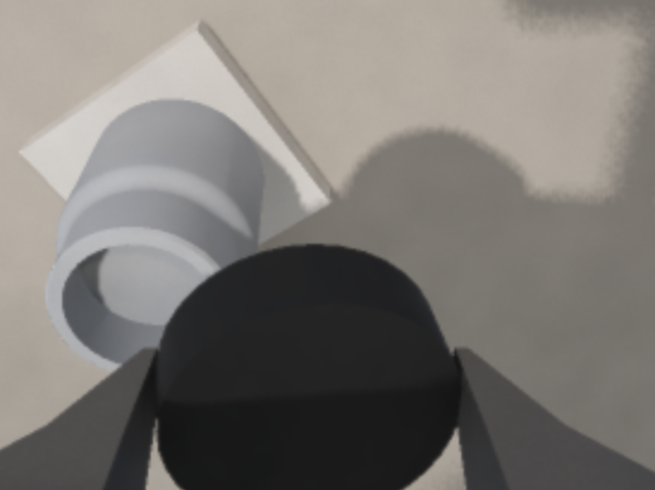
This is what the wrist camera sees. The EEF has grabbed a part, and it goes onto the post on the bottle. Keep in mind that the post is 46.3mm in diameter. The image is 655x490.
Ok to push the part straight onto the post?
No. Swing the part's tail end 8.8° to the left, pivoting on its leading end. Shift the part 34 mm to the left and 29 mm away from the viewer. Then slide it straight on.
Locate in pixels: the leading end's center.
(299, 358)
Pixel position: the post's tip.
(140, 309)
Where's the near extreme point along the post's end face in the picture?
(148, 234)
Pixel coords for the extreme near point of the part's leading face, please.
(326, 243)
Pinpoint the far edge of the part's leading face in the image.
(276, 455)
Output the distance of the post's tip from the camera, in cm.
20.3 cm
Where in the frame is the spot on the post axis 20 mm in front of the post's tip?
(124, 365)
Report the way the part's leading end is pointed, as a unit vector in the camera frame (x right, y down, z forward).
[-0.15, -0.51, 0.84]
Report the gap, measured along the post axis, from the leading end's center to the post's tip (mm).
43
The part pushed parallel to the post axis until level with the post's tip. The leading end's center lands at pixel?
(300, 233)
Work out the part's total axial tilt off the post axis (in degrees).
8.8
